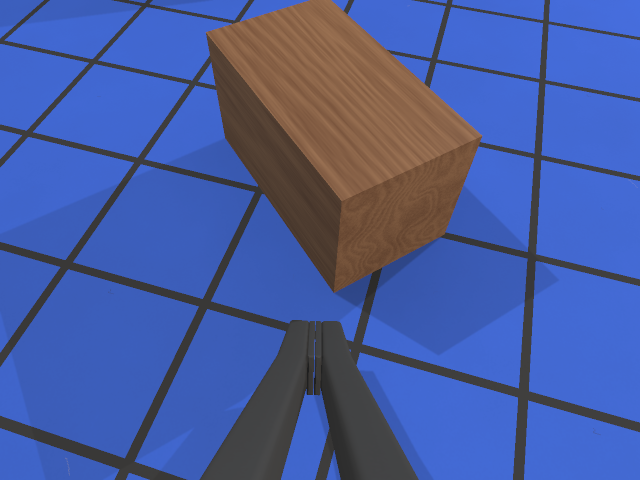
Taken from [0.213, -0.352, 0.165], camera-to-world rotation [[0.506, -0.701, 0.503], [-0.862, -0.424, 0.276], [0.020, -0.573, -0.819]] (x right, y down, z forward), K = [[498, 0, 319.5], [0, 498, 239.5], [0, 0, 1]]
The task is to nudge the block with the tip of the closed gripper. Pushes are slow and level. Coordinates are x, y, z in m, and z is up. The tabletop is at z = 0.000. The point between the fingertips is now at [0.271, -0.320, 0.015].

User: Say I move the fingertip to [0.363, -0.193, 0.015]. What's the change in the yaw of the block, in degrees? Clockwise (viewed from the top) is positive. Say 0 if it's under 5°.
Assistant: 0

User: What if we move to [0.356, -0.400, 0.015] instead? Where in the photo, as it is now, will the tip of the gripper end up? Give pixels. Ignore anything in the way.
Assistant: [622, 256]

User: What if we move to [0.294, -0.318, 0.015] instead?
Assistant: [342, 282]

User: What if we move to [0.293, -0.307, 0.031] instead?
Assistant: [314, 243]

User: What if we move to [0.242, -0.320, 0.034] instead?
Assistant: [258, 397]

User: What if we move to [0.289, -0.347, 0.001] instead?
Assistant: [407, 351]

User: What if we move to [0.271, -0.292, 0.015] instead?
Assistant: [242, 297]
